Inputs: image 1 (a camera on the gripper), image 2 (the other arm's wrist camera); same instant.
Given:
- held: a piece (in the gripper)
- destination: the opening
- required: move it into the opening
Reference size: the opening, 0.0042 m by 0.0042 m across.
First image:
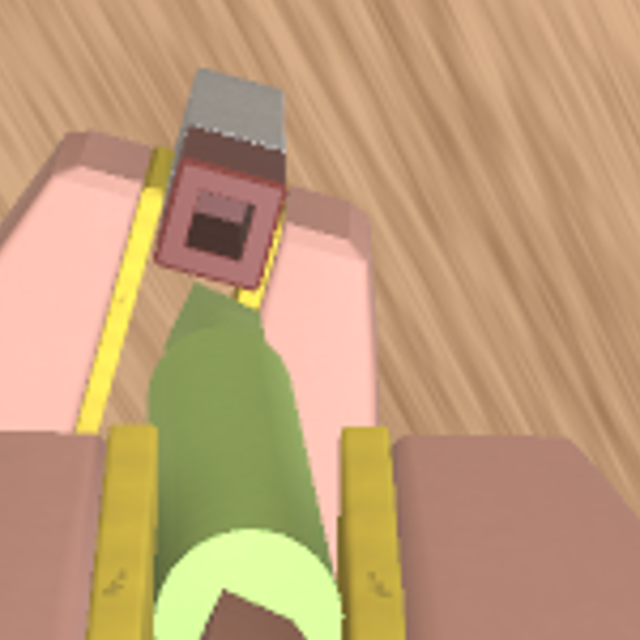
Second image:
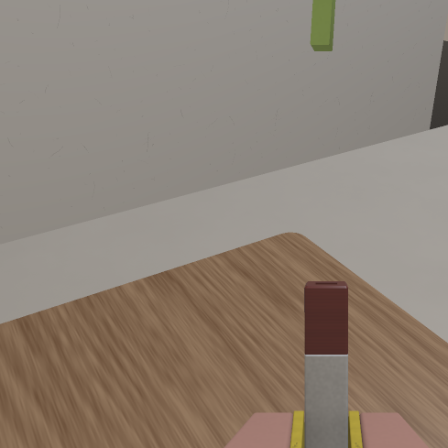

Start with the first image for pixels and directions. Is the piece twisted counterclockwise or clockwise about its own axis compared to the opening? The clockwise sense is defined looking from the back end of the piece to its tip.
Clockwise
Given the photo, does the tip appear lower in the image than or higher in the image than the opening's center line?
Higher
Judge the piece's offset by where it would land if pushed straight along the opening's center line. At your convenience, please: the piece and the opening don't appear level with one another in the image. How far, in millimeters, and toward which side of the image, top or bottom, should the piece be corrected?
Toward the bottom, 5 mm
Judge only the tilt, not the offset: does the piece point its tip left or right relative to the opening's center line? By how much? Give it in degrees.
3° left
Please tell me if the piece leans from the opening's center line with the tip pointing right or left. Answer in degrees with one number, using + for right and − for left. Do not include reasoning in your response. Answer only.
-3
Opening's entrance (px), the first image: [220, 225]
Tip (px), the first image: [211, 328]
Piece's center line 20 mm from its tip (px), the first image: [228, 460]
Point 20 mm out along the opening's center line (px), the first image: [213, 298]
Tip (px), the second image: [321, 48]
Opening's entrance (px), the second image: [326, 283]
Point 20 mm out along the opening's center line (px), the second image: [326, 178]
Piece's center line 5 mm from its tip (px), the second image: [323, 22]
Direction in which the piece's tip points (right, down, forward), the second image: [-0.06, 1.00, 0.02]
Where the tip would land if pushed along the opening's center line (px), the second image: [321, 280]
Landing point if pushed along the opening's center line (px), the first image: [226, 151]
